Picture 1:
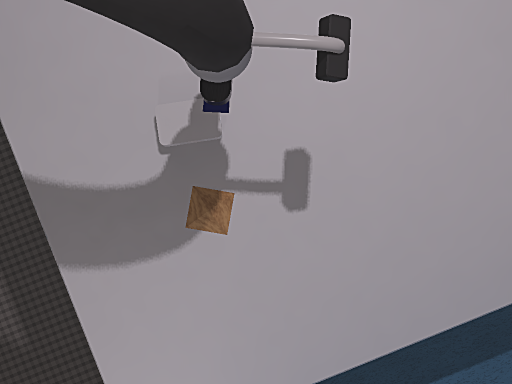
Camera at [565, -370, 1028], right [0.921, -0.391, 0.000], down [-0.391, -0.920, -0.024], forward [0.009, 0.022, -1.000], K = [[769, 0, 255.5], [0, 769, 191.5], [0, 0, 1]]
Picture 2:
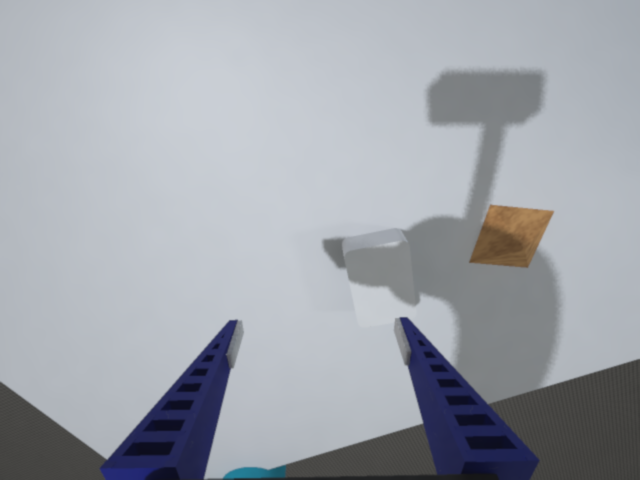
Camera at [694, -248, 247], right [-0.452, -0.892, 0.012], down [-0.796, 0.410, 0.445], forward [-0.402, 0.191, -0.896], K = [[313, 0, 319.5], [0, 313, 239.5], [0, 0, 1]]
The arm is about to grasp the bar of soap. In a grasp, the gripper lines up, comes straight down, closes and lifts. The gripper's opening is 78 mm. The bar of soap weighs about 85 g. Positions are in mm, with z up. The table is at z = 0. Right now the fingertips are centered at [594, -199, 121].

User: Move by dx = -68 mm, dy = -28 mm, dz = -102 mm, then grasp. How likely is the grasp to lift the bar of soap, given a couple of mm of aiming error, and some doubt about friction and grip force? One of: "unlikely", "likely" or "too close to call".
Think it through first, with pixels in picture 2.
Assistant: Open fingertips: [336, 287] and [425, 286]
Their height above the table: 19 mm
Way in: clear.
The fingers overlap it by 5 mm from their tips.
Width at the pads: 55 mm
Once gripped, the pads press on it about 10° from head-on.
Weight: about 85 g
Center of mass: [379, 279], 3 mm horizontally from the middle of where it's gripped
The pads can hold that.
Answer: likely

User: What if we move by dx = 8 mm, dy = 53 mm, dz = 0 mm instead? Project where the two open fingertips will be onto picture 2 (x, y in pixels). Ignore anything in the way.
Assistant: [152, 351] and [297, 348]

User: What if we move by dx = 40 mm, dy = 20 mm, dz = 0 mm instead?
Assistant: [160, 284] and [324, 281]

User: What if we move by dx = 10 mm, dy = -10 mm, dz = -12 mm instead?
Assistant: [253, 290] and [399, 288]

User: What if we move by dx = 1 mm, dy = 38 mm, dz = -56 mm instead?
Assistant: [212, 289] and [324, 287]

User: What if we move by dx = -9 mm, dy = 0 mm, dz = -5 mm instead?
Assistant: [254, 331] and [398, 329]

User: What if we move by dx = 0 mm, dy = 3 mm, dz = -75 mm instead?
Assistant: [261, 256] and [367, 255]

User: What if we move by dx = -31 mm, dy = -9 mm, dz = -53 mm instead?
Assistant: [293, 300] and [404, 298]

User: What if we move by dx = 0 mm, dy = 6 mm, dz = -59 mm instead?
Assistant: [253, 270] and [367, 268]
